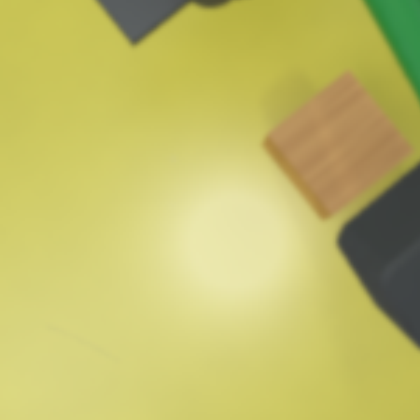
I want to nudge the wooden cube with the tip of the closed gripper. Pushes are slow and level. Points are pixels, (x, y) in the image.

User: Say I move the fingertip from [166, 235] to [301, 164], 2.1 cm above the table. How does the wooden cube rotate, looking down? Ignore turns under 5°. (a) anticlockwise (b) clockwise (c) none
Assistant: c
